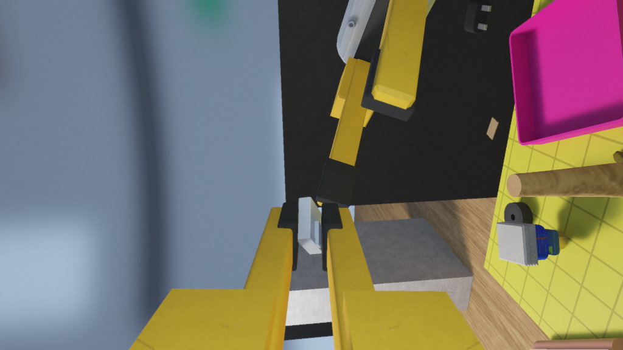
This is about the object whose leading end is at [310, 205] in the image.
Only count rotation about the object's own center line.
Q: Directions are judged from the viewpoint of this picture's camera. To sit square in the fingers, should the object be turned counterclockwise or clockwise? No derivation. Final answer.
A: Clockwise
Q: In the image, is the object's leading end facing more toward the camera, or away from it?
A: Away
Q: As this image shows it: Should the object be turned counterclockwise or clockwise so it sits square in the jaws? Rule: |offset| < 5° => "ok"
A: Clockwise
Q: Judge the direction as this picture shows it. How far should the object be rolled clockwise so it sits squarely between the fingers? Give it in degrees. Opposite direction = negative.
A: 17
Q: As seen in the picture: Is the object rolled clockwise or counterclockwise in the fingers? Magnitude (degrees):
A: 17° counterclockwise
